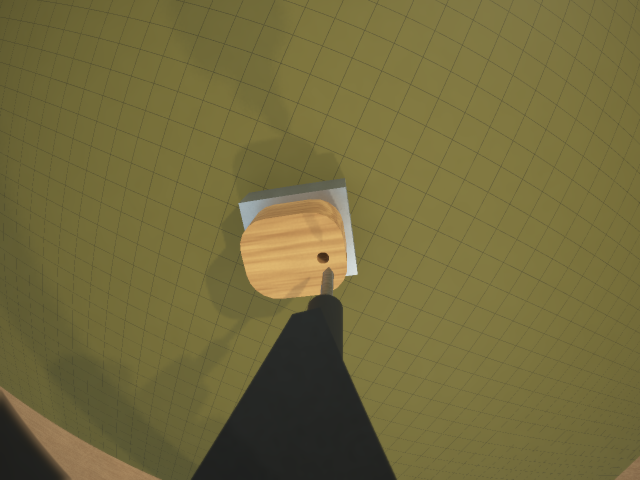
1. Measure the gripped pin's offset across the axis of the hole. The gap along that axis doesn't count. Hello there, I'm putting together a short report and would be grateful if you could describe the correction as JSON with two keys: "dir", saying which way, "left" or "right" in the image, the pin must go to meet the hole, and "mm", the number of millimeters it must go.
{"dir": "left", "mm": 2}
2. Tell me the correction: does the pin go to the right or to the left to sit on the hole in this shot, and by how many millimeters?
To the left, 2 millimeters
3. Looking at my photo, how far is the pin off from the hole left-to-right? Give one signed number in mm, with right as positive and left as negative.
+2 mm
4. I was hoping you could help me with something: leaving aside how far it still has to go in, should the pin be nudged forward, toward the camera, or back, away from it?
back
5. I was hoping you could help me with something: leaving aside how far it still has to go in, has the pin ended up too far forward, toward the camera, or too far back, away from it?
forward
